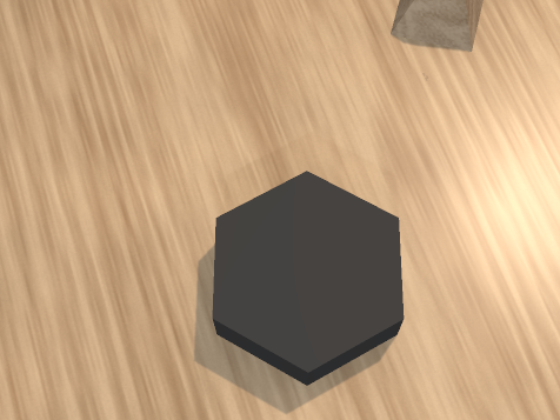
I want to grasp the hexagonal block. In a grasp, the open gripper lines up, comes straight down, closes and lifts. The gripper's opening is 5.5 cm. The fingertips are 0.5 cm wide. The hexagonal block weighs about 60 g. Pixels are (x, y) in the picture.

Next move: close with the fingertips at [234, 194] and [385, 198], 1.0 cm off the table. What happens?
A finger catches its edge, and pushes it aside.
